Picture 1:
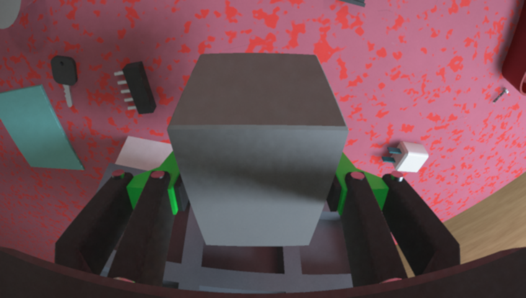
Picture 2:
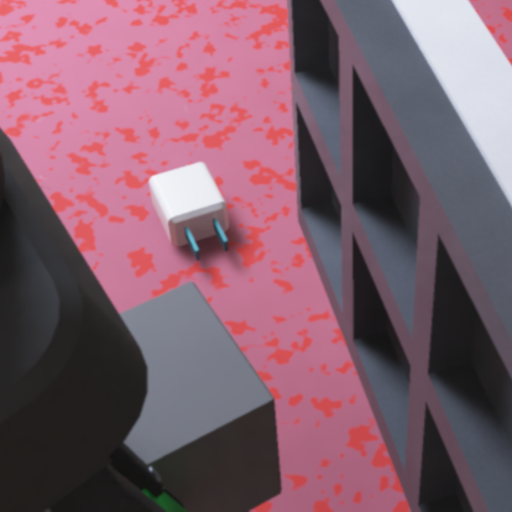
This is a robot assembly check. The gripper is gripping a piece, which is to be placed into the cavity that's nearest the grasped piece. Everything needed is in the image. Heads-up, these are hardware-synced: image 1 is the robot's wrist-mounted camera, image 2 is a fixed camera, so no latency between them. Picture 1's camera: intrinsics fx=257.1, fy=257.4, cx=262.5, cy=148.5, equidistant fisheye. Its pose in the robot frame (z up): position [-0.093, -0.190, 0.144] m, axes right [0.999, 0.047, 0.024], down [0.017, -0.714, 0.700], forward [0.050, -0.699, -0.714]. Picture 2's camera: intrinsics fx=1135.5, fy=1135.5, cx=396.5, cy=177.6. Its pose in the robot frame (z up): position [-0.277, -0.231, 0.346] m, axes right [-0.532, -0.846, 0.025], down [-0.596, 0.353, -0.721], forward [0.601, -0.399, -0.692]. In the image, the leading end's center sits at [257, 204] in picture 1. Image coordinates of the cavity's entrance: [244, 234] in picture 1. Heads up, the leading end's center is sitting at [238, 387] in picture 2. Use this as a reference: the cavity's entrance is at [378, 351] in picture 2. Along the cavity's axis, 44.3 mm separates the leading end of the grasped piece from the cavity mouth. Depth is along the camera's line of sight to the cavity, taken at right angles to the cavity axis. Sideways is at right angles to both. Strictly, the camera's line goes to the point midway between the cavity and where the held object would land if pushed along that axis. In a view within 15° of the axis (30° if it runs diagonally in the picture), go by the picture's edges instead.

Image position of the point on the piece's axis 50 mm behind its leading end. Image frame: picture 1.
[257, 130]
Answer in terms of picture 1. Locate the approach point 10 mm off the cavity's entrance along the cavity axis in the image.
[248, 227]
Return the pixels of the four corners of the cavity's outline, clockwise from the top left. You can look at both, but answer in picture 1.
[209, 196], [279, 206], [284, 274], [201, 266]
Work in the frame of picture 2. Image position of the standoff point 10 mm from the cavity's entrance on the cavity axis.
[347, 359]
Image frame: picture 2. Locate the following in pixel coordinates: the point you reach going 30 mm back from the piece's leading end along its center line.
[144, 434]
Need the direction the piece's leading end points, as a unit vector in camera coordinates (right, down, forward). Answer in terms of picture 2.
[0.83, -0.37, 0.41]
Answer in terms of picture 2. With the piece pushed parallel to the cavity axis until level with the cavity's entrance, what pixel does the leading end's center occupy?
[382, 349]
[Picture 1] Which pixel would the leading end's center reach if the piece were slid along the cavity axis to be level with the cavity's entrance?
[240, 239]
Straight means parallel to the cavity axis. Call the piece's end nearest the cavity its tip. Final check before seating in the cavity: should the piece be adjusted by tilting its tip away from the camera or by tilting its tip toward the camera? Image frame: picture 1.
It should be adjusted by tilting its tip 5° toward the camera.
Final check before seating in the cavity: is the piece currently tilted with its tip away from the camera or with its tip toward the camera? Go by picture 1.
It is tilted with its tip 5° away from the camera.
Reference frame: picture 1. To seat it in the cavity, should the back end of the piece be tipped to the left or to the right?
right
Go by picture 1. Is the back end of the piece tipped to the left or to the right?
left
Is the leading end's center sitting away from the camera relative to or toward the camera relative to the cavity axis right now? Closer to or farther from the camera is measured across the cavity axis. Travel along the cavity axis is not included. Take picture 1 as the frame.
toward
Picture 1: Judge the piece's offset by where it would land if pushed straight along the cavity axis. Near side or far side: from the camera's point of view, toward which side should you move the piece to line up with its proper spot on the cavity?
Far side
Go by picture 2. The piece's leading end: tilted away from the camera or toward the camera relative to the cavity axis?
away
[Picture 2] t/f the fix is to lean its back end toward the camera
false
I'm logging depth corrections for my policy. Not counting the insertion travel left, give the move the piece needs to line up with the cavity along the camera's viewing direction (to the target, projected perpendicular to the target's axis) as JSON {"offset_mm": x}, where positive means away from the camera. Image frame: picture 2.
{"offset_mm": 5}
